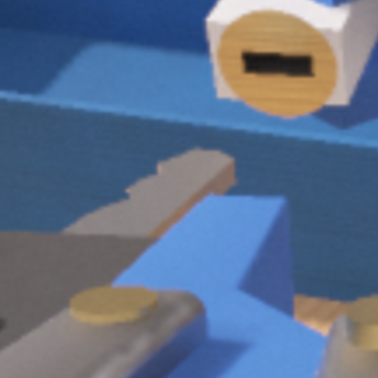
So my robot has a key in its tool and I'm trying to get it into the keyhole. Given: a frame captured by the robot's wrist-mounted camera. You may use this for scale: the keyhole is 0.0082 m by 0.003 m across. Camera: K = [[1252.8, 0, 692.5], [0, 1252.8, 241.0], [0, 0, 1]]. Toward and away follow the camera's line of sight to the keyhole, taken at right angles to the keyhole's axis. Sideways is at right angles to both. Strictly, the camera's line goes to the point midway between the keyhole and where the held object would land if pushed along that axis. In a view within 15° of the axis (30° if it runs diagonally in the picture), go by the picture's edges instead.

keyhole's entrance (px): (278, 64)
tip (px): (206, 161)
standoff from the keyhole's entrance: 15 mm

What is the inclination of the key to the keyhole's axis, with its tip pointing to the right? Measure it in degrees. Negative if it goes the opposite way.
8

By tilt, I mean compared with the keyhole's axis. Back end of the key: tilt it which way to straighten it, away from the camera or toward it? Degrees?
Away from the camera, 13°

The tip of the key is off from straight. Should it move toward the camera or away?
toward
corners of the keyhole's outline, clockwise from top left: (240, 50), (312, 55), (314, 77), (244, 73)
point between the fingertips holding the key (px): (52, 298)
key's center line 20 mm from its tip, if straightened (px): (143, 267)
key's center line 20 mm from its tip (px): (137, 219)

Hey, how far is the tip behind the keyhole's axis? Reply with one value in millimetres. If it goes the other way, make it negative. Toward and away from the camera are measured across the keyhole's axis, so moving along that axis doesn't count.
6
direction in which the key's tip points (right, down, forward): [-0.04, -0.33, 0.94]
